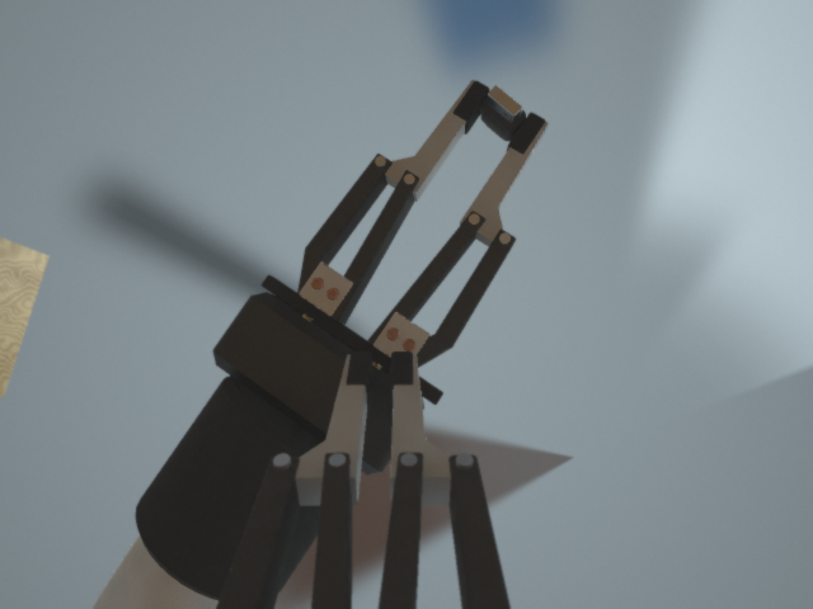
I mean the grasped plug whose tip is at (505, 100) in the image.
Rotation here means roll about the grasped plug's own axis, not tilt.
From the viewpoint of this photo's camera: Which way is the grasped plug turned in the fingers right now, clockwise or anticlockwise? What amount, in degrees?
10° clockwise

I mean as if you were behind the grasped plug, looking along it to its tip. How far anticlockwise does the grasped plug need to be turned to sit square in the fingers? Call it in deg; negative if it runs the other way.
-10

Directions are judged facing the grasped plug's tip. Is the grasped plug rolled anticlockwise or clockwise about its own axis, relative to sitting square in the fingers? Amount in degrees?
10° clockwise
